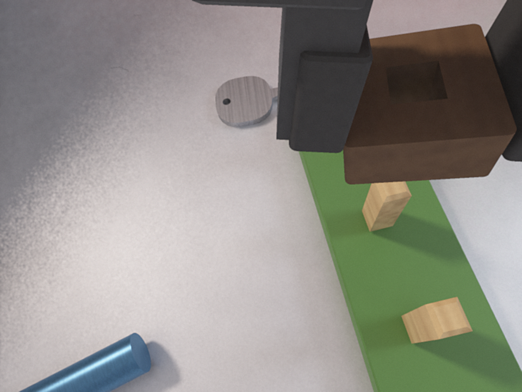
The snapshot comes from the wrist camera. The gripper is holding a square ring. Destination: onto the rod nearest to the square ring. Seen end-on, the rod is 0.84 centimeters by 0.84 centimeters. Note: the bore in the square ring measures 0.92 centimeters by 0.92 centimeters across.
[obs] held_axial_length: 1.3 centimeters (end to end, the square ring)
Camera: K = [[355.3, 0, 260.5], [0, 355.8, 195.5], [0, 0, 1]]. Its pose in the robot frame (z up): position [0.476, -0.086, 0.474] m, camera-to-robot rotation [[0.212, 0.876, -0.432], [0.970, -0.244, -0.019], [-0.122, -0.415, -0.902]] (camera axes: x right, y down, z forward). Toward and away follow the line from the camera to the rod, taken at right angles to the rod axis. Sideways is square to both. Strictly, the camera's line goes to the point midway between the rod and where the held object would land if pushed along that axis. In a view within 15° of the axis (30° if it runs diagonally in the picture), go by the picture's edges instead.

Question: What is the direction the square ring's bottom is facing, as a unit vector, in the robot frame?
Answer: [0.09, 0.08, -0.99]
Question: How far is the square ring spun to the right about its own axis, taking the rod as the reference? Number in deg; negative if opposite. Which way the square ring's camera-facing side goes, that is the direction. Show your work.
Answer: Across its bottom, its midline runs from [342, 133] to [475, 121]
Matched to the rod, that would run from [345, 146] to [469, 108]
So it's rolled about 15° to the left
So: -15
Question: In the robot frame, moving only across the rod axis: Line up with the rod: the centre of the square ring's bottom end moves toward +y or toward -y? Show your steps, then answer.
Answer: Move to the right ≈ 2.7 mm, along [0.66, 0.75, 0.00]
Move further from the camera ≈ 4.0 mm, along [-0.75, 0.66, 0.00]
y: 2.7 × 0.75 + 4.0 × 0.66 = 4.7 mm
So: +y
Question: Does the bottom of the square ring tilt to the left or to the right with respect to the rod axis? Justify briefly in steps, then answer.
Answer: Bottom at [406, 127]
10 mm back along its center line: [412, 93]
If it were straight, that would be at [419, 96]
The difference has a component of 6.9 px to the left
At about 5.61 px/mm, that's 6.9 / 5.61 = 1.2 mm
Its rear end leans asin(1.2 / 10) = 7° that way, so its bottom points to the right
So: right
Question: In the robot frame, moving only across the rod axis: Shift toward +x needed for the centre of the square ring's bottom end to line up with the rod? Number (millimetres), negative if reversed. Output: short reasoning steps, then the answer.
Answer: Move to the right ≈ 2.7 mm, along [0.66, 0.75, 0.00]
Move further from the camera ≈ 4.0 mm, along [-0.75, 0.66, 0.00]
x: 2.7 × 0.66 + 4.0 × -0.75 = -1.2 mm
So: -1.2
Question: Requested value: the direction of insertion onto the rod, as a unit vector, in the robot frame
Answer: [0.00, 0.00, -1.00]
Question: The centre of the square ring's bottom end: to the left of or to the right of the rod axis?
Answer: left
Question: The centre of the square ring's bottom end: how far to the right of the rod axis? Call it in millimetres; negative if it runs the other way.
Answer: -2.7
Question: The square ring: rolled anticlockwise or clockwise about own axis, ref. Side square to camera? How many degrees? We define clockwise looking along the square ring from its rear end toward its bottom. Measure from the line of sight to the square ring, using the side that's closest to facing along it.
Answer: anticlockwise, 15°
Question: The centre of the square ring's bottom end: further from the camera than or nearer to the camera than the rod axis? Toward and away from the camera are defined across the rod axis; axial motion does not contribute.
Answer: nearer
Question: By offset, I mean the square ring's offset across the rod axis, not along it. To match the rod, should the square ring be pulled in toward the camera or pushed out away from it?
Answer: Pushed out
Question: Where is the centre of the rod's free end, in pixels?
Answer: [393, 184]
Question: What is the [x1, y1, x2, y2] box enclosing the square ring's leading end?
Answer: [339, 74, 491, 185]
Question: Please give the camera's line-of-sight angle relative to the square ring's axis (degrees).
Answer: 39°
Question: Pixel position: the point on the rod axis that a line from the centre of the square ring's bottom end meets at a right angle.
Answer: [425, 117]
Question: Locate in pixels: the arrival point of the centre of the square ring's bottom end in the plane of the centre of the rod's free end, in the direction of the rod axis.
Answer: [379, 192]
